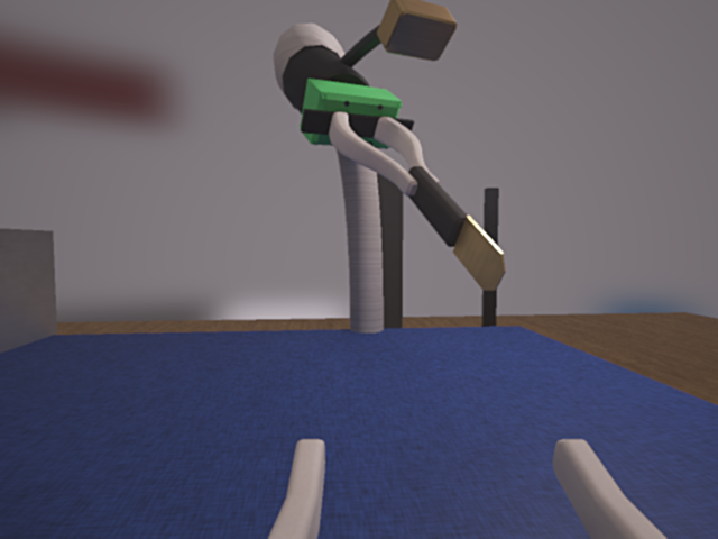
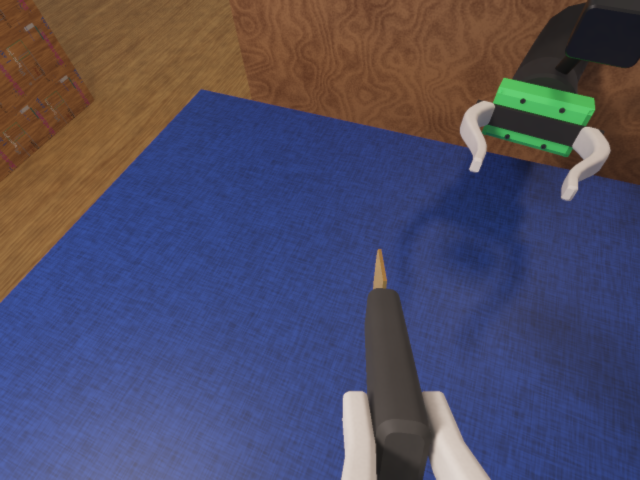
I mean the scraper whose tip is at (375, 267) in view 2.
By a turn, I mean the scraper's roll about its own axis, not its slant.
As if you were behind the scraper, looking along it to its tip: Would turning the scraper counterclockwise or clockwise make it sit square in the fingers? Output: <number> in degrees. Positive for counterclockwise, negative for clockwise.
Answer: 3
